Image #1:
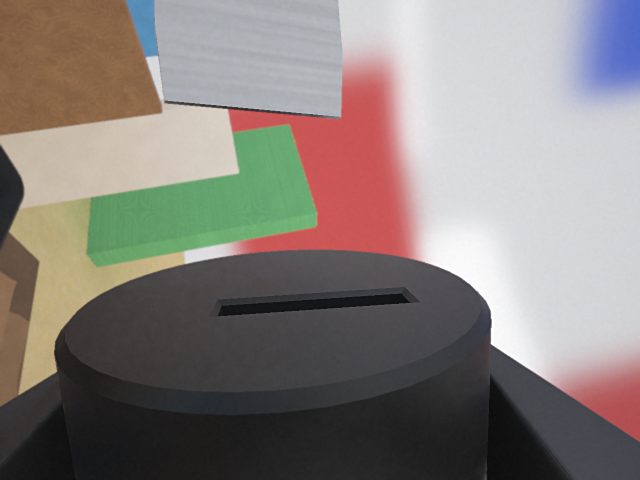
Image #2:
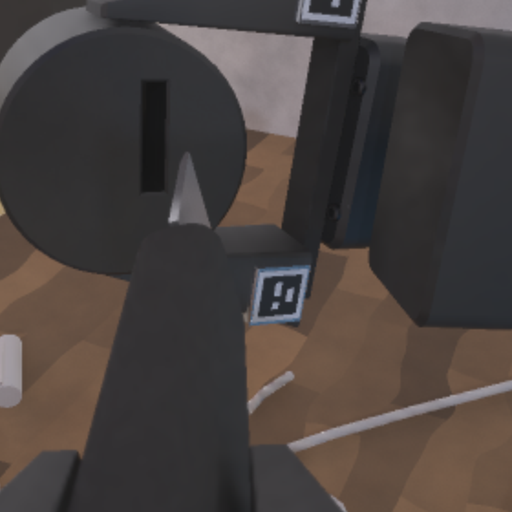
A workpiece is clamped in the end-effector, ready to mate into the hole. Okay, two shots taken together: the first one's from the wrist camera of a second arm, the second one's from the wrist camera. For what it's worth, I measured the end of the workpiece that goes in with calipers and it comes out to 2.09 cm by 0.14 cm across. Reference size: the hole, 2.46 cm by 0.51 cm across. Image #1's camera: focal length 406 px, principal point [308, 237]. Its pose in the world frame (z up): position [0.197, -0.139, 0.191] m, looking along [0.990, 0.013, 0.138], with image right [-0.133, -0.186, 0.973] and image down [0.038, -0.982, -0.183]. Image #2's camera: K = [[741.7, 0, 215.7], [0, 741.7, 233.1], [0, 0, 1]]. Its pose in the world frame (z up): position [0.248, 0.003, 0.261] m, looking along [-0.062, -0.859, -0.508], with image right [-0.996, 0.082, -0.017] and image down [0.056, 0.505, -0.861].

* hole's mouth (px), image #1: [314, 300]
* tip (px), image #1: [258, 110]
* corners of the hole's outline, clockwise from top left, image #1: [221, 300], [401, 288], [413, 300], [215, 314]
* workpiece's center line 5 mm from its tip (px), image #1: [256, 67]
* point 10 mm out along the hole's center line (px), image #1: [310, 224]
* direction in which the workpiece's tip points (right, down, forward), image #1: [0.07, 0.99, -0.12]
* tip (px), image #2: [200, 198]
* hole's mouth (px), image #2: [154, 139]
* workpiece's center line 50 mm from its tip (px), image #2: [188, 331]
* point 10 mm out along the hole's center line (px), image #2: [165, 152]
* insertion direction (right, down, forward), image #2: [-0.29, -0.39, 0.88]
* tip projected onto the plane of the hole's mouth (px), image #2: [172, 162]
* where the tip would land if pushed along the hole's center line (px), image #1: [272, 315]
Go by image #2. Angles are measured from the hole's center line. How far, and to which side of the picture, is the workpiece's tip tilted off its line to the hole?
17.4° to the right
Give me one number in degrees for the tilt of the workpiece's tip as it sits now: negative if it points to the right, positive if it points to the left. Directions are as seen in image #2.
-17.4°
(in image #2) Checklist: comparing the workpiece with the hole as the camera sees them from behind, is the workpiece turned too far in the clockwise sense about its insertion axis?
No
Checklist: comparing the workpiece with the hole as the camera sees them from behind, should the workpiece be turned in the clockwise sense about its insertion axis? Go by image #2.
Yes
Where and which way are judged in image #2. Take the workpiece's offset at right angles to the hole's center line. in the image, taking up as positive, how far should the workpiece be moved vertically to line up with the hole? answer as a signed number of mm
+5.5 mm
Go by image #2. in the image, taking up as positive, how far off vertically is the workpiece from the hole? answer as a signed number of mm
-5.5 mm
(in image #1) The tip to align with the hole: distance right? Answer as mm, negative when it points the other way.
+5.3
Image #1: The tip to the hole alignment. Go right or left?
right
